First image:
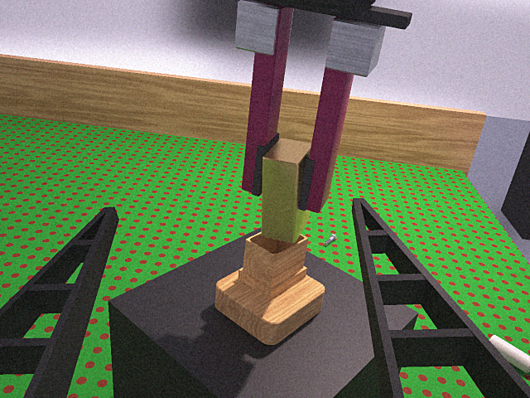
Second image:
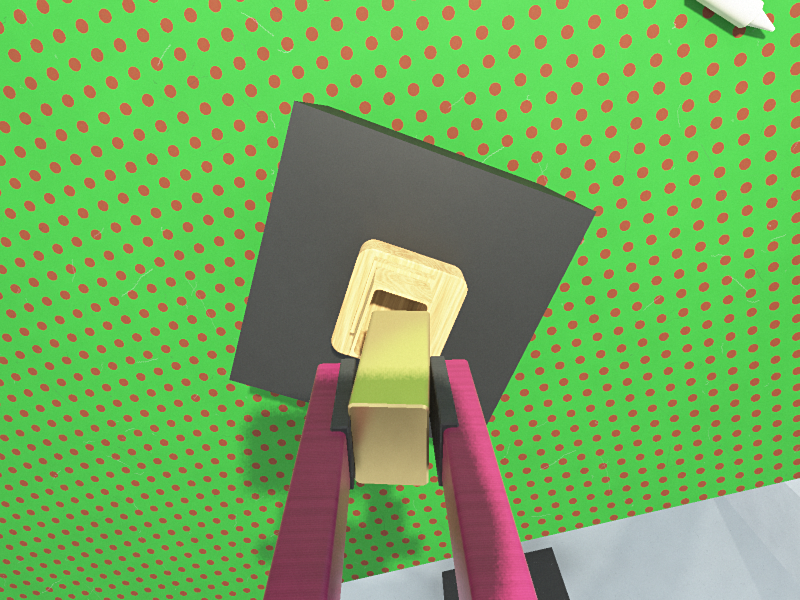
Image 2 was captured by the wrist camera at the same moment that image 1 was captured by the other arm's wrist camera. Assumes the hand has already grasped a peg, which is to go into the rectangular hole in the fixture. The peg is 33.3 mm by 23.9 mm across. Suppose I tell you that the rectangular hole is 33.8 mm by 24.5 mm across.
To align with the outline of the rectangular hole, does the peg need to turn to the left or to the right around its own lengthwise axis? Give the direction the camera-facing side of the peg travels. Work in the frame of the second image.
right
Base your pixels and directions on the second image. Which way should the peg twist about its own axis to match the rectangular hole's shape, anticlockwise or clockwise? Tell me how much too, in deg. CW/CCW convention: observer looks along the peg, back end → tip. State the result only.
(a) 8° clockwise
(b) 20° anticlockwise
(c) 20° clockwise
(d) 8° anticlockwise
c
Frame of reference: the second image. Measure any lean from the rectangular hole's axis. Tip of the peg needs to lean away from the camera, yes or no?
Yes
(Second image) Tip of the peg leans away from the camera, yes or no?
No
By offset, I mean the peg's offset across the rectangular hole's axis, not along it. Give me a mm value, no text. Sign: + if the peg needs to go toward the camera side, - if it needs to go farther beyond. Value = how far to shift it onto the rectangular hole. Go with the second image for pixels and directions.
1.0
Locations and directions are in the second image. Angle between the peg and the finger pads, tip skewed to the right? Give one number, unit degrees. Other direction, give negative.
6
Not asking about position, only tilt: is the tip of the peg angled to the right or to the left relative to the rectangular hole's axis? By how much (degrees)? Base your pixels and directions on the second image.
right, 3°
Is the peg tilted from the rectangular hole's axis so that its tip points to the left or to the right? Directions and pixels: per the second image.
right
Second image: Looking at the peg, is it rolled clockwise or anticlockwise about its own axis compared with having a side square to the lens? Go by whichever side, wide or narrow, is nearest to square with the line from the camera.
anticlockwise
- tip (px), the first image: [285, 227]
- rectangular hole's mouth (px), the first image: [277, 238]
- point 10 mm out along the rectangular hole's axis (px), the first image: [279, 226]
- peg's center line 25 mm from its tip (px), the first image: [287, 196]
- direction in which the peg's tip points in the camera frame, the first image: [-0.02, 0.86, 0.51]
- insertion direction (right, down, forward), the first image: [-0.10, 0.88, 0.46]
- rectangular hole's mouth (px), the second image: [389, 329]
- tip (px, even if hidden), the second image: [401, 344]
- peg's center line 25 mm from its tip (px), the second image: [397, 381]
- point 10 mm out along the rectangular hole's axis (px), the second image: [389, 340]
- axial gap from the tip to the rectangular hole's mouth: 11.4 mm
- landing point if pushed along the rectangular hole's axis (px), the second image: [401, 332]
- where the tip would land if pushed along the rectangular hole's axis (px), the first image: [283, 241]
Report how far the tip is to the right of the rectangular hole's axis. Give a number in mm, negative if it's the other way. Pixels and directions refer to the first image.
4.6
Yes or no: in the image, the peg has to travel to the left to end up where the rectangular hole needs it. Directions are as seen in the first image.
Yes
